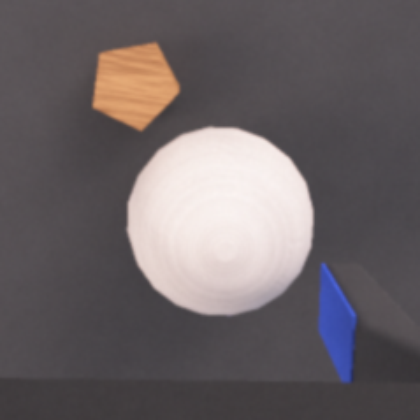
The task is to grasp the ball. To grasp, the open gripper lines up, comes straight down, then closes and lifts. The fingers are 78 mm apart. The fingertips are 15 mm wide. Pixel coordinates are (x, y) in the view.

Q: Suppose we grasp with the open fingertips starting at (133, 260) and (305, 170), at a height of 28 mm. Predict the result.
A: It's held firmly, and lifts cleanly.
